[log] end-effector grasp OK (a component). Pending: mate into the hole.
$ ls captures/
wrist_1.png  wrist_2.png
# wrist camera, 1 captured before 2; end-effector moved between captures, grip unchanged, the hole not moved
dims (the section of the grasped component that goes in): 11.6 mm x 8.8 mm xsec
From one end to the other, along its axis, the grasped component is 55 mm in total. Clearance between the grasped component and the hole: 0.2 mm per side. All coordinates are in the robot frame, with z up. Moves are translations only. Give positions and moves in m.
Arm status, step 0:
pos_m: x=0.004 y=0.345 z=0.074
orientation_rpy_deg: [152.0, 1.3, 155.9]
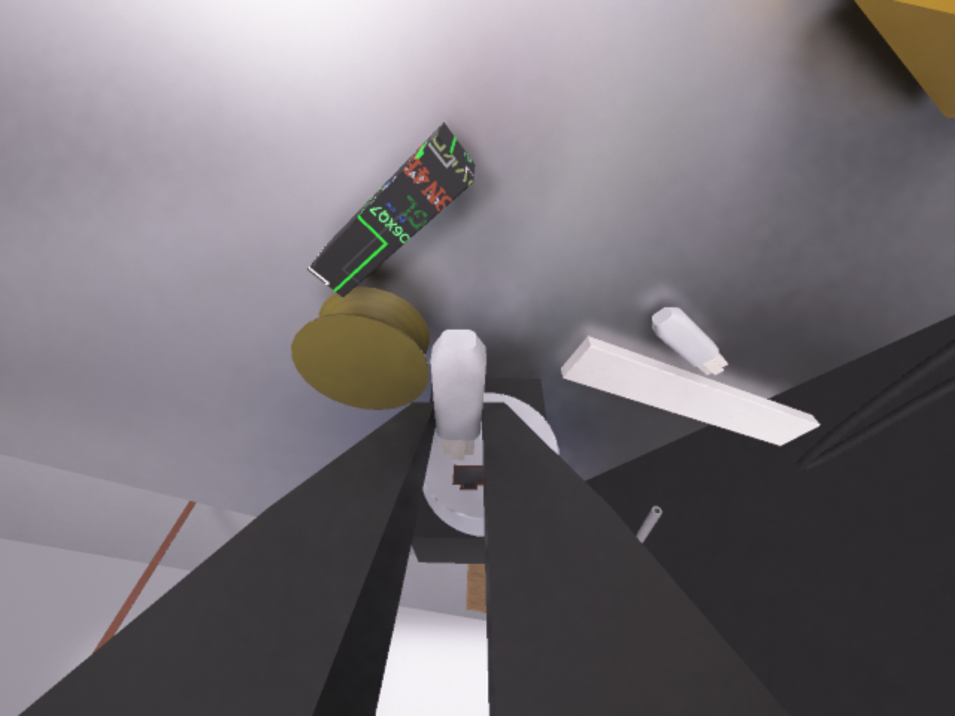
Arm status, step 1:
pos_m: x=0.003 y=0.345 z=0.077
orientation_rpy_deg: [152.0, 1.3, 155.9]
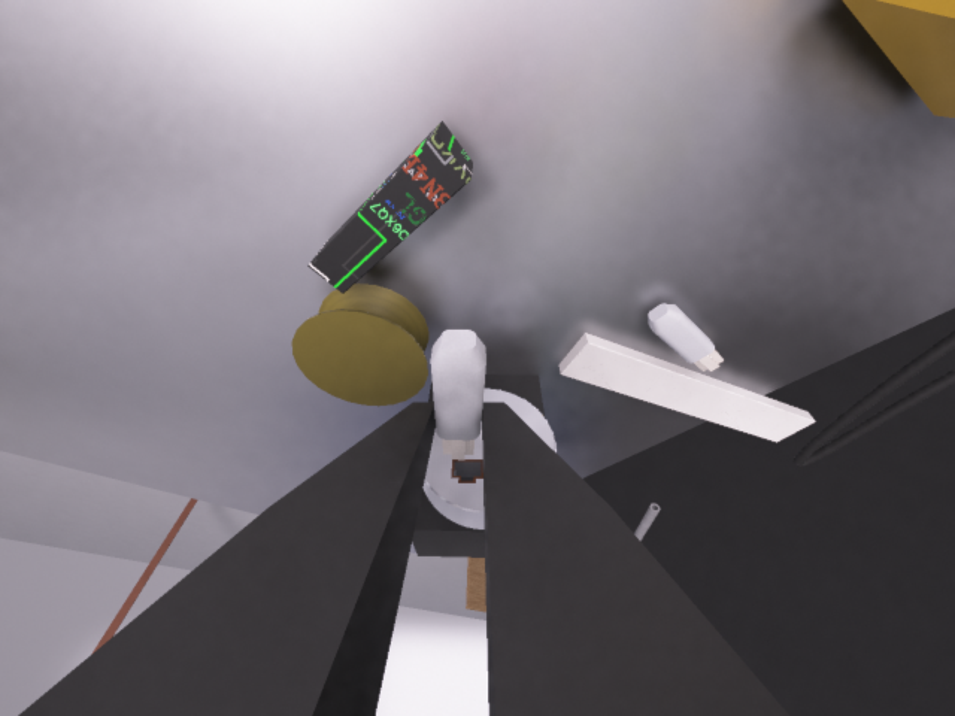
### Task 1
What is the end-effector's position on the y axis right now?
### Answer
0.345 m
